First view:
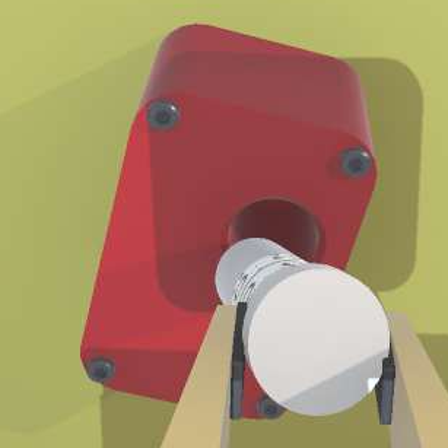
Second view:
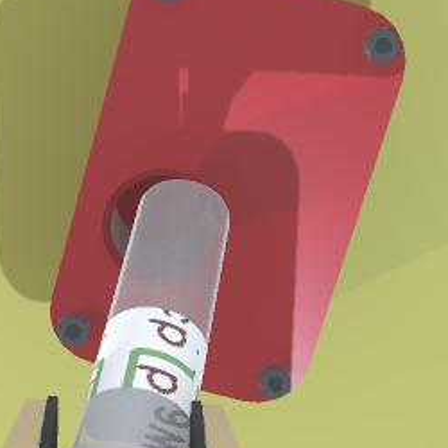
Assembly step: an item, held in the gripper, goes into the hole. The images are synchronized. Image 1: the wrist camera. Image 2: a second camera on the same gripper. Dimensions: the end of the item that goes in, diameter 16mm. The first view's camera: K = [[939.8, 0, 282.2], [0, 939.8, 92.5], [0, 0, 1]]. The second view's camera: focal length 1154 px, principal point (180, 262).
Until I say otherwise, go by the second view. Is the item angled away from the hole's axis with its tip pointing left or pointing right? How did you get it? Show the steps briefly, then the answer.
Tip at (184, 212)
50 mm back along its center line: (134, 434)
If it were straight, that would be at (197, 291)
The difference has a component of 62.7 px left
At about 7.27 px/mm, that's 62.7 / 7.27 = 8.6 mm
Its back end leans asin(8.6 / 50) = 10° that way, so its tip points right
Final answer: Right

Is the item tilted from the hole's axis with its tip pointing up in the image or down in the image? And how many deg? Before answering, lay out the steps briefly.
Tip at (184, 212)
50 mm back along its center line: (134, 434)
If it were straight, that would be at (197, 291)
The difference has a component of 157.7 px down in the image
At about 6.87 px/mm, that's 157.7 / 6.87 = 23.0 mm
Its back end leans asin(23.0 / 50) = 27° that way, so its tip points up in the image
Final answer: 27 deg up

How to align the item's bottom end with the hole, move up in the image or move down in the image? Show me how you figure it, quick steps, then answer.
Tip at (184, 212), hole at (162, 228)
Gap along the axis ≈ 6.2 mm
Pushed straight in, it lands at (183, 204)
Its miss has a component of 23.1 px up in the image
Scale that way ≈ 5.43 px/mm
Offset = 23.1 / 5.43 = 4.3 mm
Final answer: Down
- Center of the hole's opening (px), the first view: (273, 242)
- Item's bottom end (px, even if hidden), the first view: (254, 277)
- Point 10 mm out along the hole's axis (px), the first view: (272, 270)
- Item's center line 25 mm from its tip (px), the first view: (273, 296)
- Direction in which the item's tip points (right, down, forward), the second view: [0.15, -0.67, 0.73]
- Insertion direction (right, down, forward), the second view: [-0.03, -0.25, 0.97]
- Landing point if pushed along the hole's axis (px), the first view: (255, 259)
